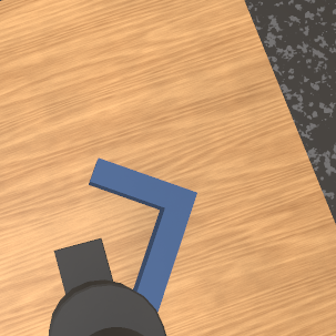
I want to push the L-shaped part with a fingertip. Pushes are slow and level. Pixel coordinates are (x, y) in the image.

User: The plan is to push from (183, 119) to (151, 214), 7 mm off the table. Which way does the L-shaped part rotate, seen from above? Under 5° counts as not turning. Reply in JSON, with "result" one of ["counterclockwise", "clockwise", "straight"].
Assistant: {"result": "straight"}

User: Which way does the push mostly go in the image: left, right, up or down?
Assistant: down
